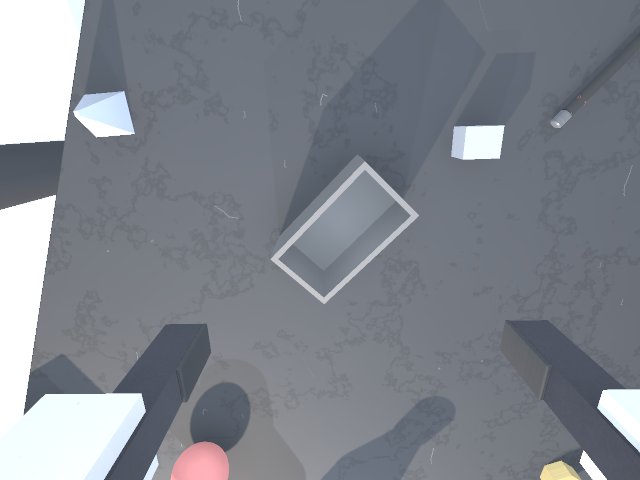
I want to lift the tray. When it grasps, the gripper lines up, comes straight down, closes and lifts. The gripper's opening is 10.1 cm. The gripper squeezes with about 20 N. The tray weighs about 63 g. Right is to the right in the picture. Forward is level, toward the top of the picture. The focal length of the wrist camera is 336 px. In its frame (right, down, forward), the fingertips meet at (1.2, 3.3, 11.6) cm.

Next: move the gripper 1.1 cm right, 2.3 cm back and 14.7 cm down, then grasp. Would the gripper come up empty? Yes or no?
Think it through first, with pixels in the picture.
Open fingertips: (286, 249) and (416, 248)
Their height above the table: 3.0 cm
Way in: a finger hits the tray at (283, 267).
Answer: Yes

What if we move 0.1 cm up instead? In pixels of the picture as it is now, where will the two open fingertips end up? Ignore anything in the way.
(208, 339) and (503, 336)

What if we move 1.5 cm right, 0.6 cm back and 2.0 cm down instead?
(262, 321) and (510, 318)

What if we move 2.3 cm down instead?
(227, 304) and (473, 301)

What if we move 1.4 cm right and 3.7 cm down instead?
(266, 288) and (491, 285)

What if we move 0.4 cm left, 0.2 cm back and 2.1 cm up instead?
(174, 386) and (522, 383)

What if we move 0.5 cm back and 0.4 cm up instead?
(207, 357) and (504, 354)

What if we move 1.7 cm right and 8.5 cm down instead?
(284, 250) and (458, 248)
